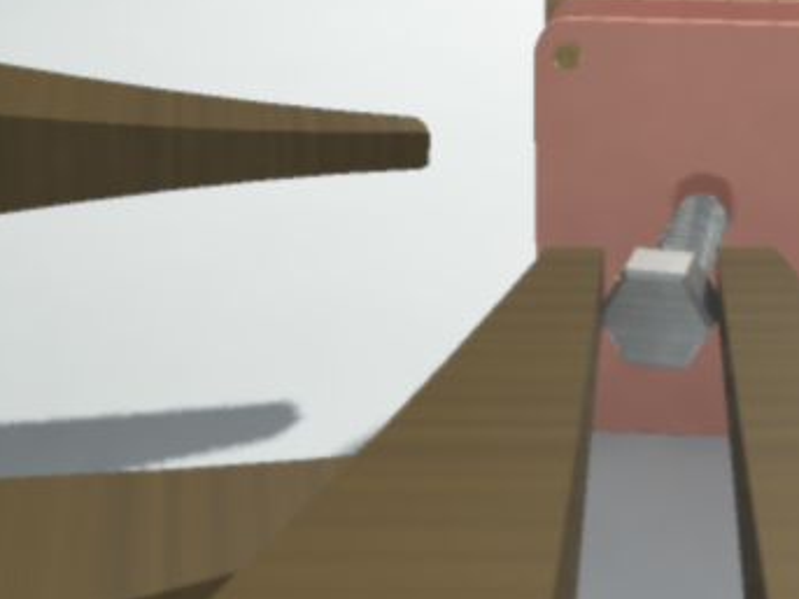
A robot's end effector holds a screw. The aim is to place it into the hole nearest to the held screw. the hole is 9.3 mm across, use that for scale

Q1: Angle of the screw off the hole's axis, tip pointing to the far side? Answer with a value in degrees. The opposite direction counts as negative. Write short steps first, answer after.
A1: Tip at [702, 217]
30 mm back along its center line: [658, 312]
If it were straight, that would be at [700, 314]
The difference has a component of 0.7 px to the far side
At about 7.63 px/mm, that's 0.7 / 7.63 = 0.1 mm
Its back end leans asin(0.1 / 30) = 0° that way
=> 0
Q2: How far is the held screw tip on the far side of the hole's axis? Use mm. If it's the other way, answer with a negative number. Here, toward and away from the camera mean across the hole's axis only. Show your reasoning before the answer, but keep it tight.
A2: Tip at [702, 217], hole at [703, 205]
Gap along the axis ≈ 16.1 mm
Pushed straight in, it lands at [702, 178]
Its miss has a component of 26.6 px to the near side
Scale that way ≈ 5.91 px/mm
Offset = 26.6 / 5.91 = 4.5 mm
=> -4.5
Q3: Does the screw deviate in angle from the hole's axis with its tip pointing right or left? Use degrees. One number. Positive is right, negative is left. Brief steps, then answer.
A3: Tip at [702, 217]
30 mm back along its center line: [658, 312]
If it were straight, that would be at [700, 314]
The difference has a component of 42.8 px left
At about 8.37 px/mm, that's 42.8 / 8.37 = 5.1 mm
Its back end leans asin(5.1 / 30) = 10° that way, so its tip points right
=> 10
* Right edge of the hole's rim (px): [732, 205]
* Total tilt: 10 degrees
